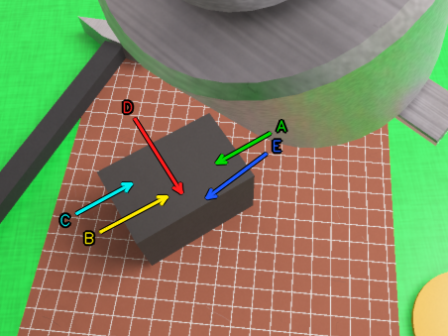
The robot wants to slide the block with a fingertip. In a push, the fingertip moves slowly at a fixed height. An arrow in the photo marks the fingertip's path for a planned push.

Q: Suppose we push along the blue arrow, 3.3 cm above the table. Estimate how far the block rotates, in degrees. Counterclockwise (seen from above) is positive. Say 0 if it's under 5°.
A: -21
